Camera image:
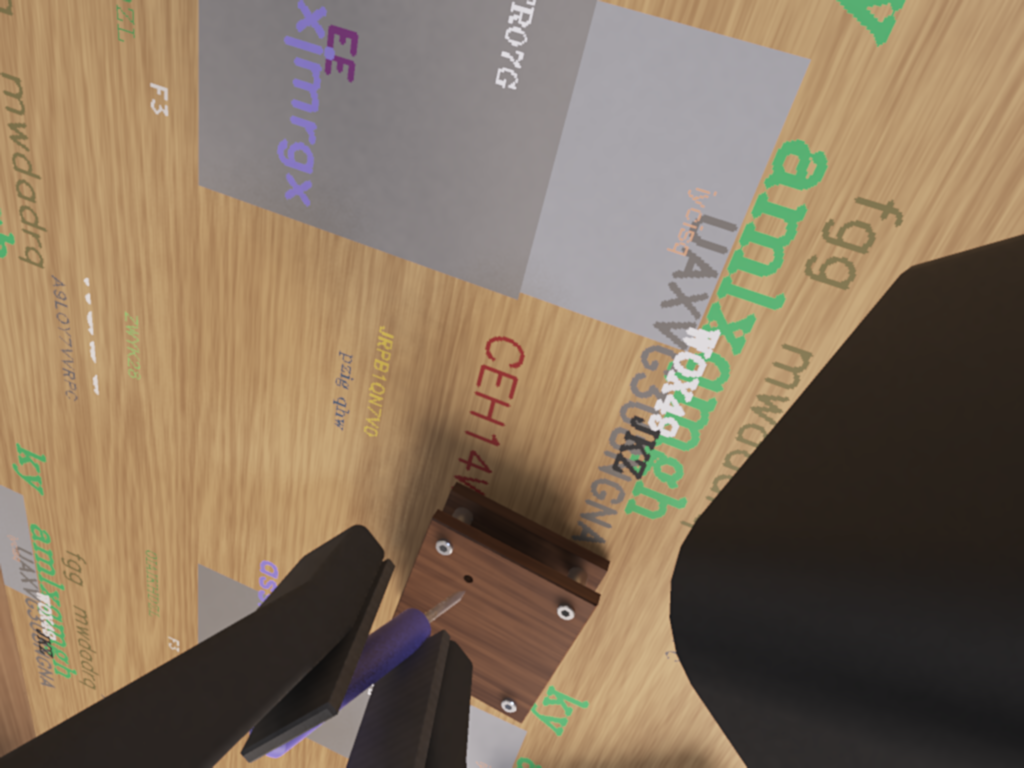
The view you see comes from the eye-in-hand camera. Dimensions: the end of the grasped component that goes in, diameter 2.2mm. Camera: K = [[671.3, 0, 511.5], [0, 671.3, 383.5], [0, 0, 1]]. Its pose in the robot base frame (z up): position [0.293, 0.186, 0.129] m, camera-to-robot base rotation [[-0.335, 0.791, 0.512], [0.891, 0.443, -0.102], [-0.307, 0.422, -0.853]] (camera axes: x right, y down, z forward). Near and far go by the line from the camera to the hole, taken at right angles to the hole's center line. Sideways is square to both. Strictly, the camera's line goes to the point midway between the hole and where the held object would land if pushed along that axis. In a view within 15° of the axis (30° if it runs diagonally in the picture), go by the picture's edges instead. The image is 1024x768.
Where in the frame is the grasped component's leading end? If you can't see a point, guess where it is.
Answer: (464, 590)
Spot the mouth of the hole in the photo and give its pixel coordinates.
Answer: (468, 579)
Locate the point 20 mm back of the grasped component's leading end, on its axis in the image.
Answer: (411, 629)
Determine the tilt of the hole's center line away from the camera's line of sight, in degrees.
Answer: 47
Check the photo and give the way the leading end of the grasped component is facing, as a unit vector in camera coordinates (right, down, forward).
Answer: [0.48, -0.12, 0.87]
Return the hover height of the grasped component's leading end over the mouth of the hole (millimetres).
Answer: 6.1
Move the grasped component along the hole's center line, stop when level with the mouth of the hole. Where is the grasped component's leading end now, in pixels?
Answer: (474, 573)
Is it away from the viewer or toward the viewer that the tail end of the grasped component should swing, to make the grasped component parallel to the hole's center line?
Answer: Away
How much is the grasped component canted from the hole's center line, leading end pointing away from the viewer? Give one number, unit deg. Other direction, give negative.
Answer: 11
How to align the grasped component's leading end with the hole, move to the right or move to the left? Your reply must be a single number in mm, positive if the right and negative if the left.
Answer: -0.6
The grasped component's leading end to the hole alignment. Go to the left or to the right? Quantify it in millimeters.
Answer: 0.6 mm left
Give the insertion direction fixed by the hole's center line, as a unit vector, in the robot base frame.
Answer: [0.00, 0.00, -1.00]
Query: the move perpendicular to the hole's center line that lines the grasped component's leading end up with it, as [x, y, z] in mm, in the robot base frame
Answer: [2.6, -0.7, 0.0]
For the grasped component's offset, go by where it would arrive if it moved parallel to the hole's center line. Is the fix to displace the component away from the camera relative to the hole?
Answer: Yes
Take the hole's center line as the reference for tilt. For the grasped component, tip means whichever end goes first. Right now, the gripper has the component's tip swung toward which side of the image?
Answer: Right
